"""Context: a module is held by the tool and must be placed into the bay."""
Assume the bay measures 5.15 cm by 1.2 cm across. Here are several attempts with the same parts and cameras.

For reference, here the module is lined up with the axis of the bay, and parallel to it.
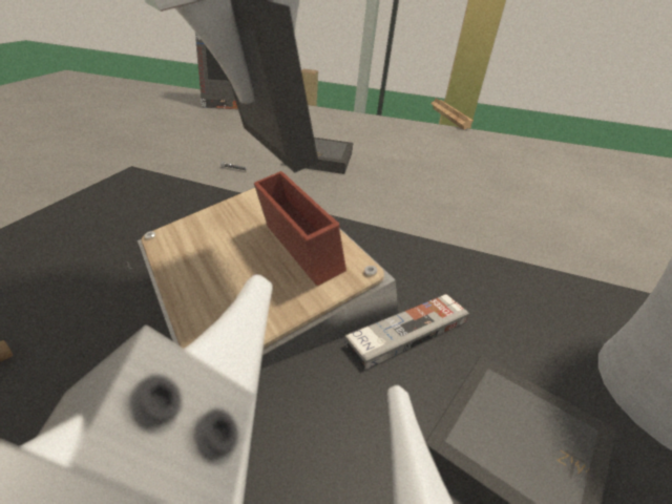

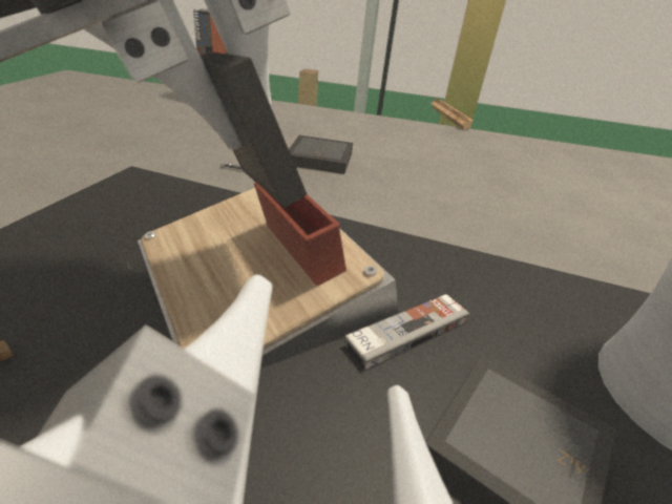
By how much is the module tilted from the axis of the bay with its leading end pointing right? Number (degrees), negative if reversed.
9
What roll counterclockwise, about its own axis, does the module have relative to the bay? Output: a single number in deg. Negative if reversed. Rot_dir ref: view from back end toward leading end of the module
0
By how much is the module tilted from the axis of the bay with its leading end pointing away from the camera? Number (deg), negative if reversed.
-6
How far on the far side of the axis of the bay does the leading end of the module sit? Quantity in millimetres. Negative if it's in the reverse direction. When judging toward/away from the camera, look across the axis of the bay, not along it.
-2
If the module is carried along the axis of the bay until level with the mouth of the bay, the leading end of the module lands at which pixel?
[279, 207]
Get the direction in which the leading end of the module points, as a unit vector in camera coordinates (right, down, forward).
[0.30, 0.75, 0.59]

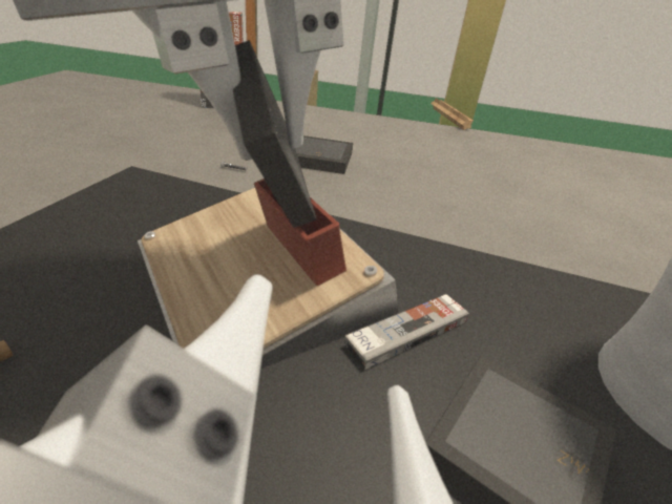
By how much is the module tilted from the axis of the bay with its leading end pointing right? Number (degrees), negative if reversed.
9
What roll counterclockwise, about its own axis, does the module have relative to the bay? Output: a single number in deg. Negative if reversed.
-19
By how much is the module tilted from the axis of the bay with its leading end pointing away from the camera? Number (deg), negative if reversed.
18
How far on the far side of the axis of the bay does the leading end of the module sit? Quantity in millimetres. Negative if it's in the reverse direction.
4
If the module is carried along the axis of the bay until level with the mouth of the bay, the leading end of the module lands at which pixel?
[296, 195]
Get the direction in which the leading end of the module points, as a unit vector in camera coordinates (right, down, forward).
[0.21, 0.46, 0.86]

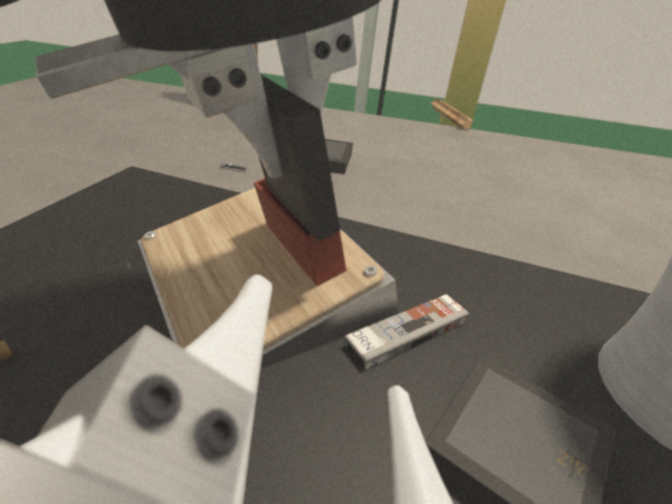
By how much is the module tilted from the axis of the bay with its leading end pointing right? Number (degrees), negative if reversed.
0
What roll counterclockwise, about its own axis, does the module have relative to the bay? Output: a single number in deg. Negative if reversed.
0
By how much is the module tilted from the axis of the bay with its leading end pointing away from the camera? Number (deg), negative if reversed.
0
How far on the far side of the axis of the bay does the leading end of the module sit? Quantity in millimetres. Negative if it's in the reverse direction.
-7
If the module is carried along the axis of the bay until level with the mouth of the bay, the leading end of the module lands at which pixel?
[301, 208]
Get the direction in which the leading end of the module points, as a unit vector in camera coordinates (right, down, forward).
[0.14, 0.73, 0.67]

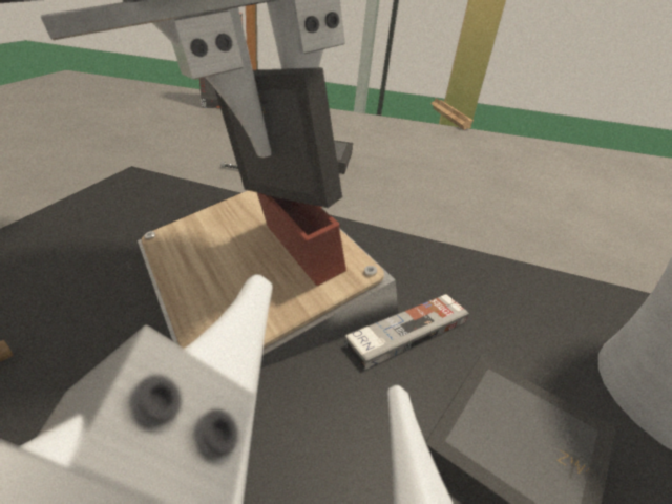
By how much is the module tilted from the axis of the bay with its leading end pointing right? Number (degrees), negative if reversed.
-1
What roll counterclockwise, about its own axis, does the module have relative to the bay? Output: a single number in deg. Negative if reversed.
23
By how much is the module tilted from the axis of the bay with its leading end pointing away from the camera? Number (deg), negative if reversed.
-9
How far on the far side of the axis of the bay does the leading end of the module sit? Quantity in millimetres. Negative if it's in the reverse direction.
0
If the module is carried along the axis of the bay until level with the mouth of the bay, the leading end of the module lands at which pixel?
[292, 201]
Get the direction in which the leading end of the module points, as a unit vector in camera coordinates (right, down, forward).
[0.15, 0.83, 0.54]

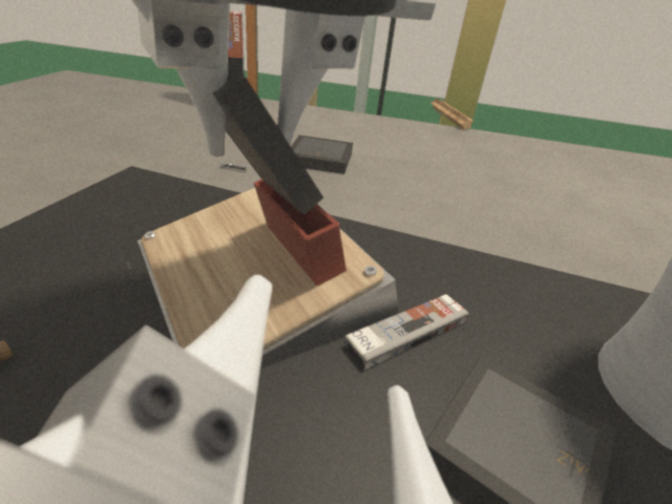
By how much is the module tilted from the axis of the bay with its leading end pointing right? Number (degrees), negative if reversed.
19
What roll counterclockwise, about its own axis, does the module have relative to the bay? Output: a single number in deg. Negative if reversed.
0
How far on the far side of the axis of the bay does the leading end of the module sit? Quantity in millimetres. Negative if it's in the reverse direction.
-4
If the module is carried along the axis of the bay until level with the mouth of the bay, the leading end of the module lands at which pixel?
[293, 205]
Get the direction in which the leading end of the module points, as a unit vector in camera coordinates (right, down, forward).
[0.46, 0.65, 0.61]

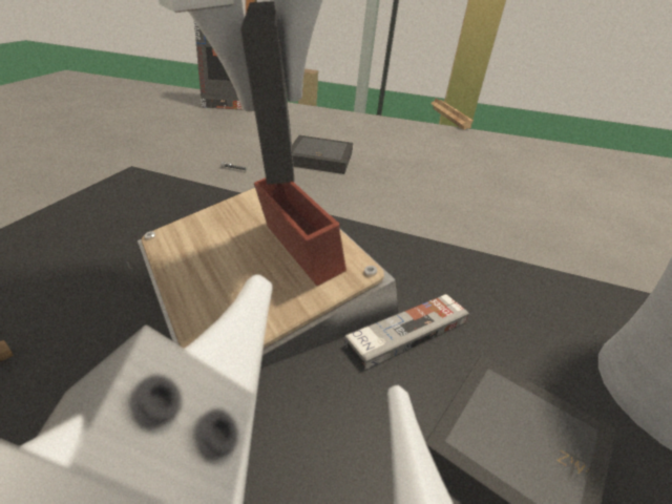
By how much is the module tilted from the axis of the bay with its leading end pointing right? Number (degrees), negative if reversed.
-6
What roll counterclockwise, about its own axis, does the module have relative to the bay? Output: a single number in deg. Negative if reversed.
-24
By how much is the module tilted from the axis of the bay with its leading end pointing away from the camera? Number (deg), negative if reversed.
-2
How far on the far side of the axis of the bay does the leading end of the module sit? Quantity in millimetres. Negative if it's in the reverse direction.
0
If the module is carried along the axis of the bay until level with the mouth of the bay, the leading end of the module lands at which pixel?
[292, 201]
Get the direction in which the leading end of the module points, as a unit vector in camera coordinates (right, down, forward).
[0.04, 0.78, 0.63]

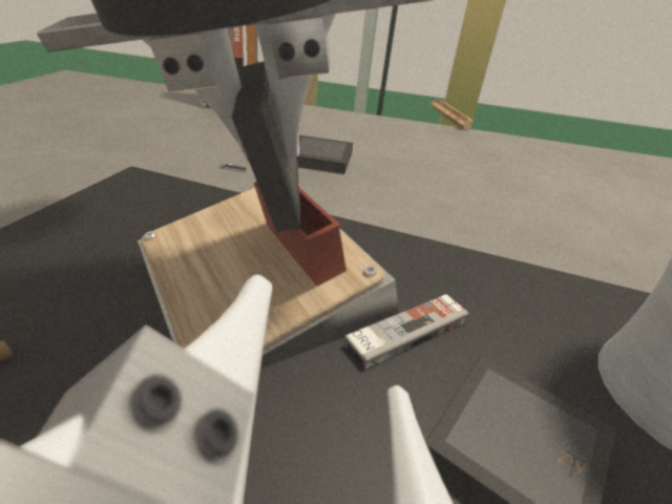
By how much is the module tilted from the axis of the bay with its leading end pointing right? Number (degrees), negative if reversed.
4
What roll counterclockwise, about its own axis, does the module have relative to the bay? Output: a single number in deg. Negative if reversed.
-26
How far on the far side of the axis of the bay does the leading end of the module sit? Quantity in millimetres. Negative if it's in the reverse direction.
3
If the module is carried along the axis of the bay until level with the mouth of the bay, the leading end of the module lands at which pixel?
[289, 197]
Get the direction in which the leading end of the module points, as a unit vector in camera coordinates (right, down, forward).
[0.20, 0.72, 0.67]
